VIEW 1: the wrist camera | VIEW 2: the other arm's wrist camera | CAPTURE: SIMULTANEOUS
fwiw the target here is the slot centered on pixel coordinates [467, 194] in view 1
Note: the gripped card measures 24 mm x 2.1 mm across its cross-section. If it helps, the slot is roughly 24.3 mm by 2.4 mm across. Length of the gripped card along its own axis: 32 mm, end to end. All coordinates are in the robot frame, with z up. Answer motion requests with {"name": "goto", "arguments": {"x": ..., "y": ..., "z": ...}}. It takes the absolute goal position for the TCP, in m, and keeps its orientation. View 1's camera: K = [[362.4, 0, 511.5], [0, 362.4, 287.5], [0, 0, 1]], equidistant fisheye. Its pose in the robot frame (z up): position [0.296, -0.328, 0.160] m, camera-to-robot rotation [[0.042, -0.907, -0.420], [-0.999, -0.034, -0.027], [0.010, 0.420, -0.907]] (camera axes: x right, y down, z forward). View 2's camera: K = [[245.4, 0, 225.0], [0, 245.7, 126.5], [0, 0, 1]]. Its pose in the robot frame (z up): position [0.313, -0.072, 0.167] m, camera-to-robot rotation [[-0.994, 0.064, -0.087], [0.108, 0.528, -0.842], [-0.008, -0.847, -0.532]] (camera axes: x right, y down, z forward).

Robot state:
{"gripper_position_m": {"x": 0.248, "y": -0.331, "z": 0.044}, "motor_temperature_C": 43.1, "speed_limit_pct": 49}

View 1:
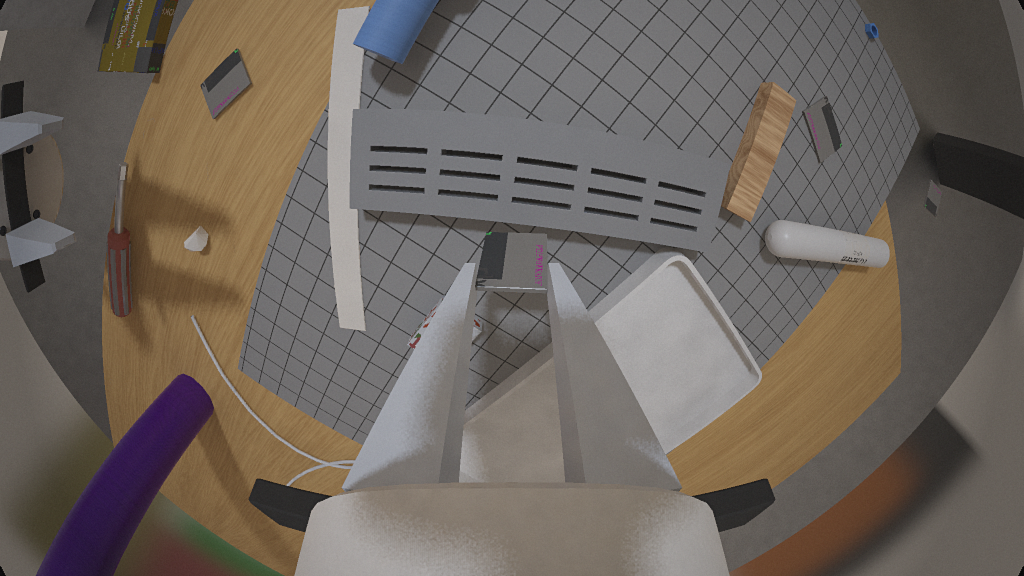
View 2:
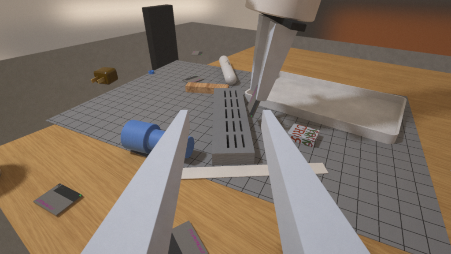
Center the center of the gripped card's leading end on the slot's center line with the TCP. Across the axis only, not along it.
{"name": "goto", "arguments": {"x": 0.262, "y": -0.311, "z": 0.044}}
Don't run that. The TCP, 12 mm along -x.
{"name": "goto", "arguments": {"x": 0.236, "y": -0.331, "z": 0.044}}
